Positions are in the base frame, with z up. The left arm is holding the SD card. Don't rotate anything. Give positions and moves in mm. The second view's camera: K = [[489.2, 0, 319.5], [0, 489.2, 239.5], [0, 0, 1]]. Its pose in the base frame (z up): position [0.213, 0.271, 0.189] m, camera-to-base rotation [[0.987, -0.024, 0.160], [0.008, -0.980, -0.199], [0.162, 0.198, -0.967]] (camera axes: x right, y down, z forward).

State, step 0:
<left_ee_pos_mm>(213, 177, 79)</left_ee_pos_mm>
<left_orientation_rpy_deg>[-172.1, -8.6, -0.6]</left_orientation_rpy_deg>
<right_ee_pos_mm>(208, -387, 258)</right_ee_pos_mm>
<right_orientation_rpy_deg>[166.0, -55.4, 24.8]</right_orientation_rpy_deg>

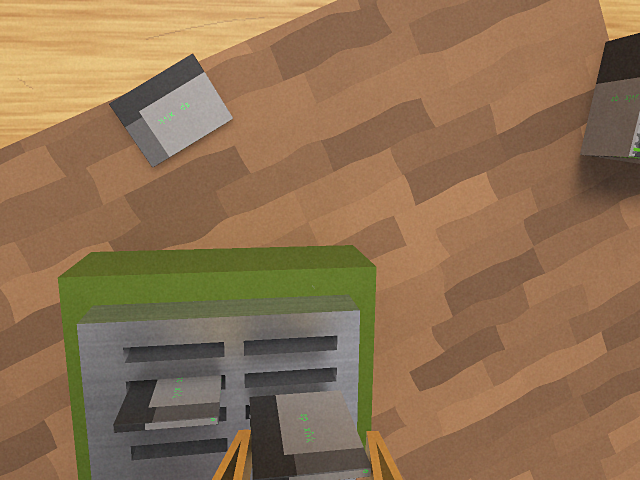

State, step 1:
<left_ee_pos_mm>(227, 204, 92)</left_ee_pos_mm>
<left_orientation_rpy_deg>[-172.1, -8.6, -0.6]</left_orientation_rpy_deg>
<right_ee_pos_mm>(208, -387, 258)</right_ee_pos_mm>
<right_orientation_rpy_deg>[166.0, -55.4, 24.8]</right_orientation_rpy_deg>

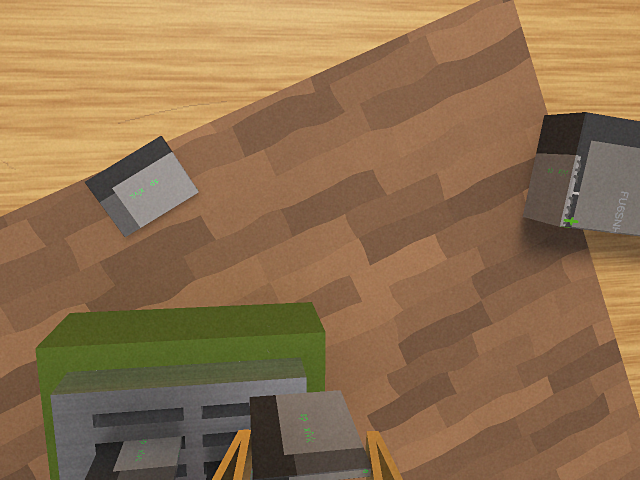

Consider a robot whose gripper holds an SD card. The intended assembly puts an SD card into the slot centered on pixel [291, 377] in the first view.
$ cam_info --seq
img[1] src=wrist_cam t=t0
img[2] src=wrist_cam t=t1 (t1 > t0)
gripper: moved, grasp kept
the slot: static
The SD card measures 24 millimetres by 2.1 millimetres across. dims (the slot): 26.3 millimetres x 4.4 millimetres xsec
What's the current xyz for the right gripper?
(208, -387, 258)
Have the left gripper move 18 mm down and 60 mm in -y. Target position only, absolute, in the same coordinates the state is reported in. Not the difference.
(227, 144, 74)
